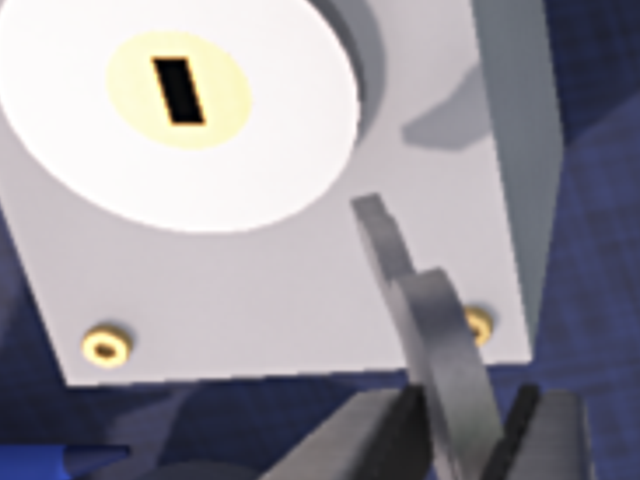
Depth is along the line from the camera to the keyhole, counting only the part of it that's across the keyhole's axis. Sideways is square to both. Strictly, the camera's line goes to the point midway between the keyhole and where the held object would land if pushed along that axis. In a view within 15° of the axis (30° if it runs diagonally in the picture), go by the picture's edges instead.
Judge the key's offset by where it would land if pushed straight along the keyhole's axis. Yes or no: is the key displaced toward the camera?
No
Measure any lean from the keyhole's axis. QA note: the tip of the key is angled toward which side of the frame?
Left
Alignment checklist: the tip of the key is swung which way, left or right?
left
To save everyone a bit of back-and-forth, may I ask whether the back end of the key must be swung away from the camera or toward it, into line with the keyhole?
Away
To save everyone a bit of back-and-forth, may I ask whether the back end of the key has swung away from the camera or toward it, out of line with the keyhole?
Toward
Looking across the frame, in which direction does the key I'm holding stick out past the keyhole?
To the right.
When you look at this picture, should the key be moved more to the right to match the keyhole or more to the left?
left
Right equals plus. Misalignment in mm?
18.6 mm
